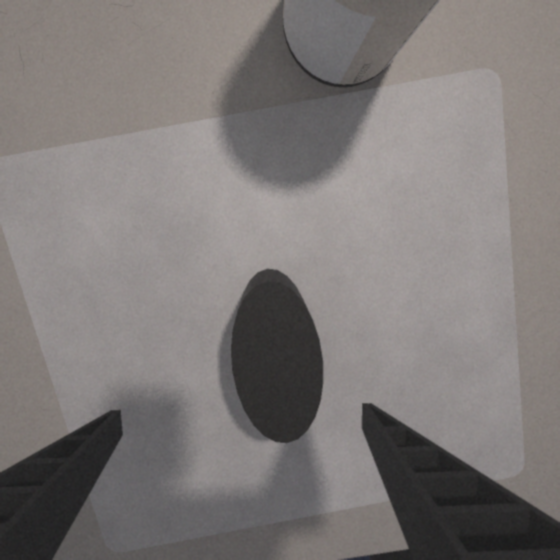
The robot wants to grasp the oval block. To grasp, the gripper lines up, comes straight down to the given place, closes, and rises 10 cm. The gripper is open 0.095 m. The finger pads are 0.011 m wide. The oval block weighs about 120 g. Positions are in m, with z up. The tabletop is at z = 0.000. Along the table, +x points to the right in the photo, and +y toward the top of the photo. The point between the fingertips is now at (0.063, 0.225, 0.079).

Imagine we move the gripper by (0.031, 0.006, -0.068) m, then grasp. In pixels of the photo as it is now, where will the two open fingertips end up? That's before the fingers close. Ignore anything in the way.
(223, 344) and (382, 340)

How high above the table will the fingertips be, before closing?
0.011 m

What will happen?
It's held firmly, and lifts cleanly.
